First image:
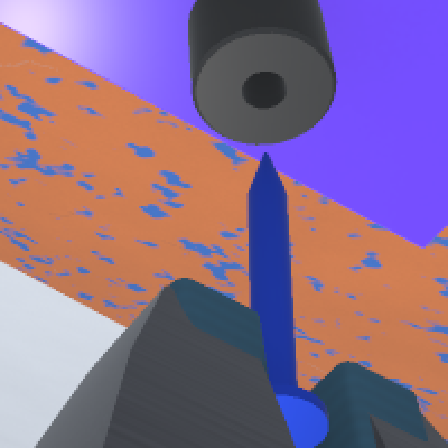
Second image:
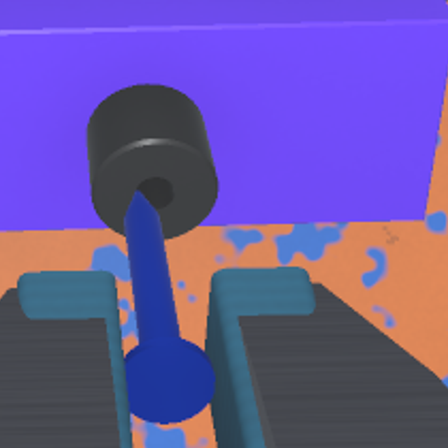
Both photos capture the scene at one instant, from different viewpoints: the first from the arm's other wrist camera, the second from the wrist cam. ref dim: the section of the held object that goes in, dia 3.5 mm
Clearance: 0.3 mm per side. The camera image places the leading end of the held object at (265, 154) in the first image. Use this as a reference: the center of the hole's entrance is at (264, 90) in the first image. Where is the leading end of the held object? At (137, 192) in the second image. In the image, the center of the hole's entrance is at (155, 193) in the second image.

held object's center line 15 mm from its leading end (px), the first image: (270, 281)
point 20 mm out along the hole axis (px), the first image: (285, 236)
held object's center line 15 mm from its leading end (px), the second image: (150, 280)
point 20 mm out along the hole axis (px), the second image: (176, 329)
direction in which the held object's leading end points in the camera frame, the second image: [-0.01, -0.38, 0.93]
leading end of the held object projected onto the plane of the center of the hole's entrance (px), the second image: (134, 167)
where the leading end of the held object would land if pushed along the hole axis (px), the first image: (261, 126)

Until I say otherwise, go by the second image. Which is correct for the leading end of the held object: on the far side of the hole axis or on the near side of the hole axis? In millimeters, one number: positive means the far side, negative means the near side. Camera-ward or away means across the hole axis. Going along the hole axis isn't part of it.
-3.7

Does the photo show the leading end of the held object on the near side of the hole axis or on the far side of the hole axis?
near side

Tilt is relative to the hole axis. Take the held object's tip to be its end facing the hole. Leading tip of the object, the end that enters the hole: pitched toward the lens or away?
Away

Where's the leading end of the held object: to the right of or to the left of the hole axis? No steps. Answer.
left
